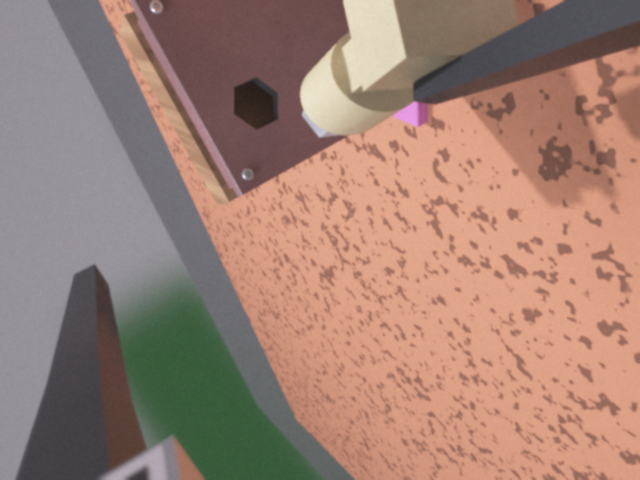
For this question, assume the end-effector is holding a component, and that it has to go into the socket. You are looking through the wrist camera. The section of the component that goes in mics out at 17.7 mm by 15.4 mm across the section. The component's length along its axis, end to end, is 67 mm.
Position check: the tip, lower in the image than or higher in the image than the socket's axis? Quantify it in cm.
Lower, 0.6 cm
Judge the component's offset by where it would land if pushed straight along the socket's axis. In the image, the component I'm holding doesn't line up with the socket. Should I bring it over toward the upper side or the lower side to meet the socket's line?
upper
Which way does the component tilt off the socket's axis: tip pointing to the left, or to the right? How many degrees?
Right, 3 degrees
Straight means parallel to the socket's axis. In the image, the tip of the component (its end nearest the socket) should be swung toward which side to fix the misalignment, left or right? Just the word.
left
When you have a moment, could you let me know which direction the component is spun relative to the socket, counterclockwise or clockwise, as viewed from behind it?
Clockwise
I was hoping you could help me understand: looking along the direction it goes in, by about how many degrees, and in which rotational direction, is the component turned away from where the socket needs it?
19° clockwise
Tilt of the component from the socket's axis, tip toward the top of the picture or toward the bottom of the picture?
Down
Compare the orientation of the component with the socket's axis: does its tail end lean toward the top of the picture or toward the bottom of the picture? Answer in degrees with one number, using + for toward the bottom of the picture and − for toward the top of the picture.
-5
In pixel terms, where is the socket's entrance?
[256, 103]
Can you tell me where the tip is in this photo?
[325, 113]
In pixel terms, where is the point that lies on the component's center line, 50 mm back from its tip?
[411, 43]
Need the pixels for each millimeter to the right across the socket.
2.8
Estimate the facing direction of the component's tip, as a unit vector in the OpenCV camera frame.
[-0.40, 0.10, 0.91]
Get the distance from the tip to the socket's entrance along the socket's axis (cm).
2.0 cm
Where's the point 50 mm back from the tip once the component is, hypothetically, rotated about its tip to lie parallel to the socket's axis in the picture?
[421, 62]
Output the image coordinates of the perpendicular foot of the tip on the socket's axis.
[277, 86]
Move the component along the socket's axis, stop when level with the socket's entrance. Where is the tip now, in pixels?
[300, 127]
